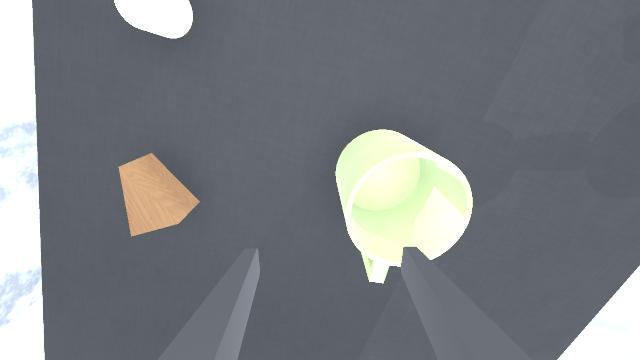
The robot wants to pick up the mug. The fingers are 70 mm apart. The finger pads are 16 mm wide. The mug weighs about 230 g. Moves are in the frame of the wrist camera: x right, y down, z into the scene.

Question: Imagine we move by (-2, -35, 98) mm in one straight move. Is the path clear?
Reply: Yes.

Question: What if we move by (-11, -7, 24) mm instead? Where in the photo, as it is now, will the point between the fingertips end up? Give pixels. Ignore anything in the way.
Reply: (310, 234)

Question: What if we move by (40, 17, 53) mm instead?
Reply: (385, 260)
